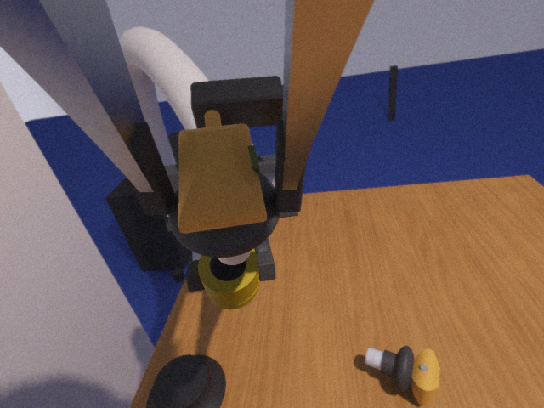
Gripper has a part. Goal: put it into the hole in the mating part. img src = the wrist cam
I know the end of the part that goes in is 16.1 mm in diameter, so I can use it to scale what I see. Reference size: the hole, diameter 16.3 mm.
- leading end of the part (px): (233, 251)
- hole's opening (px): (228, 263)
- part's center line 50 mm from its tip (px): (219, 177)
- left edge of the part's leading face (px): (218, 254)
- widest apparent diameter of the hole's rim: 35 px
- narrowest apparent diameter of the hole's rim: 31 px
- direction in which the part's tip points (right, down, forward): [-0.01, 0.62, 0.79]
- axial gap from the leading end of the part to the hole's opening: 9.5 mm
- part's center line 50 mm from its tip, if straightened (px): (219, 177)
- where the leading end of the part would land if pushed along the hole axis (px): (235, 260)
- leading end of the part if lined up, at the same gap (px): (226, 254)
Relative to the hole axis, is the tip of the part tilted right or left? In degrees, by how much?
0°
